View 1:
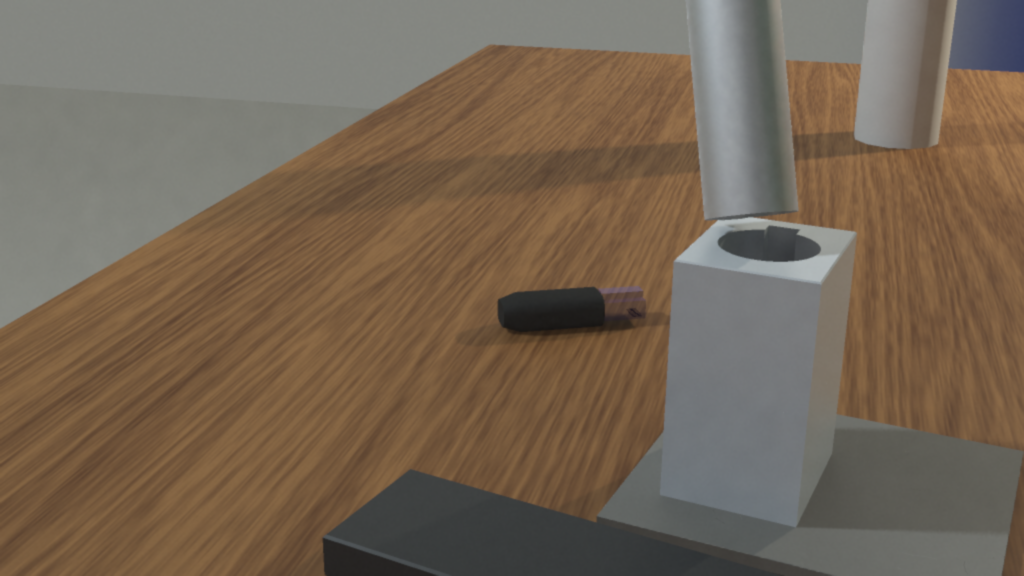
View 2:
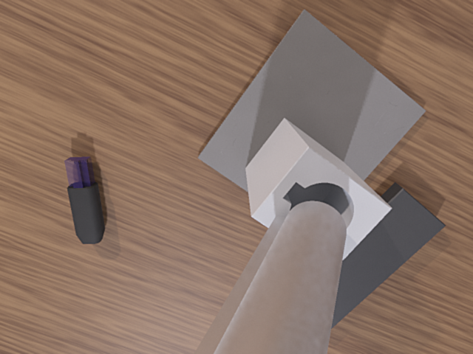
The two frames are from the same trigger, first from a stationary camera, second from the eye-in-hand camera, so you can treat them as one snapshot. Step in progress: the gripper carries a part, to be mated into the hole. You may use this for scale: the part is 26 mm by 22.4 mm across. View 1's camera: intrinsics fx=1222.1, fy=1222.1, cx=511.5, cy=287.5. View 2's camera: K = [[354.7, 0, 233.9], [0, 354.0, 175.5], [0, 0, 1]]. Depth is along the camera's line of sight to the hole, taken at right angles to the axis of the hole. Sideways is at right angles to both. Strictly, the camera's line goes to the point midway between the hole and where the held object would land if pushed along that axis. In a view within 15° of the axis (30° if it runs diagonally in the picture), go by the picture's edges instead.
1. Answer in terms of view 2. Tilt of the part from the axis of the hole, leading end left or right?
Right
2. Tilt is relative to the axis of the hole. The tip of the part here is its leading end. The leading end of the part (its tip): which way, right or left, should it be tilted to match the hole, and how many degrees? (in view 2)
Left, 19°
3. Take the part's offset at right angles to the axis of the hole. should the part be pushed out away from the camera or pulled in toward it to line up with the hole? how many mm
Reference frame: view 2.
pulled in toward the camera, 1 mm
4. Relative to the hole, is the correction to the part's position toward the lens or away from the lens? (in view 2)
Toward the lens
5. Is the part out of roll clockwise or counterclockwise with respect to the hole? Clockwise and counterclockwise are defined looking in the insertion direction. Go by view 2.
Counterclockwise
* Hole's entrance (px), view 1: (768, 245)
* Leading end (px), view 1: (751, 215)
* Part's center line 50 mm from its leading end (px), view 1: (733, 9)
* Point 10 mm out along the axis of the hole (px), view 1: (772, 205)
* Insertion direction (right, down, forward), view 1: [-0.01, 0.94, 0.35]
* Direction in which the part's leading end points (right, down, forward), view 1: [0.09, 1.00, 0.00]
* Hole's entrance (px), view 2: (321, 212)
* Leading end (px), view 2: (314, 229)
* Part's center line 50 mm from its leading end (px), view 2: (282, 323)
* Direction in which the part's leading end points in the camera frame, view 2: [0.35, -0.33, 0.88]
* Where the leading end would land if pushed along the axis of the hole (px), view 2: (311, 221)
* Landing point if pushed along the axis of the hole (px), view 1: (749, 241)
